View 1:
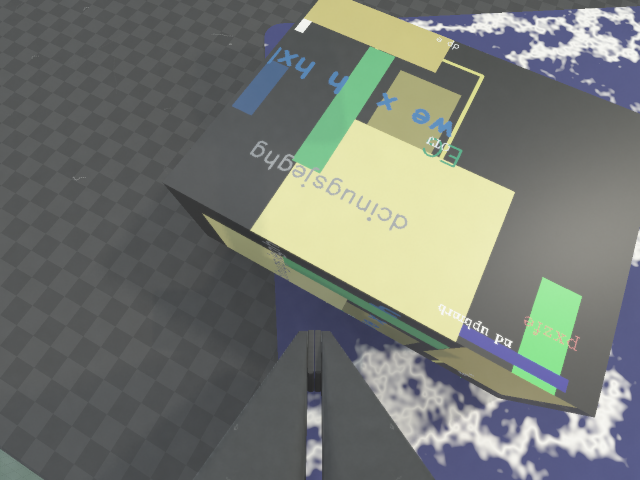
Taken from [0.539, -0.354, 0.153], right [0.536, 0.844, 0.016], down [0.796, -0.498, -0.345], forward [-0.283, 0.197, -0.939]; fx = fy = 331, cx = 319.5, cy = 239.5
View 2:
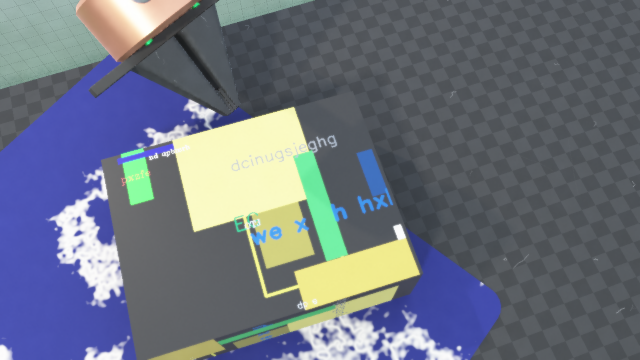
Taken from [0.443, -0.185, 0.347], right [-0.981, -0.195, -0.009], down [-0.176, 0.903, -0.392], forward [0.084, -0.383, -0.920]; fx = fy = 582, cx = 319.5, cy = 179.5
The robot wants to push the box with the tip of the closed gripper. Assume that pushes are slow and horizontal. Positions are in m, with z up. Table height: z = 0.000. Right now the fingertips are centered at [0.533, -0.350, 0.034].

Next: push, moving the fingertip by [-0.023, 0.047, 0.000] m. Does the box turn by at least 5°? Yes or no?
No

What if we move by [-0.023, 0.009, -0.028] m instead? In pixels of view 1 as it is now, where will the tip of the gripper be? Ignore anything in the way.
[303, 288]

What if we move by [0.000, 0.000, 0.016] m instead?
[314, 336]
